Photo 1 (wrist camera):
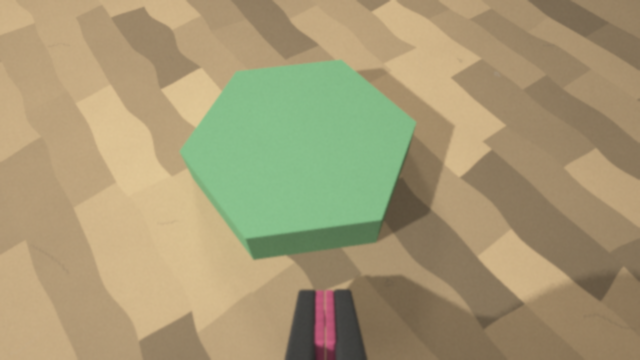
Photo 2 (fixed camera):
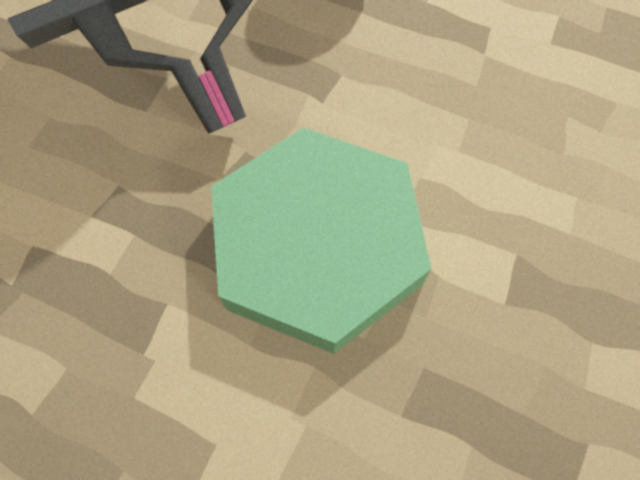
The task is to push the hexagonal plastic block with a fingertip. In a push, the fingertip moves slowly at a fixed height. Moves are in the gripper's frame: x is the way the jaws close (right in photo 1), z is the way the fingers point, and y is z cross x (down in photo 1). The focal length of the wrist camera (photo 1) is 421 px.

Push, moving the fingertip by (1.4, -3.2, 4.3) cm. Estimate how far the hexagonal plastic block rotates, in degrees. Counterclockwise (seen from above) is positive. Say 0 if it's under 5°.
29

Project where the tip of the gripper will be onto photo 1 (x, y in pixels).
(363, 145)

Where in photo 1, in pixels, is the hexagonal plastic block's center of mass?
(301, 151)

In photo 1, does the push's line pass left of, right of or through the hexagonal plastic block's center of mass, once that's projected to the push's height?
Right of it
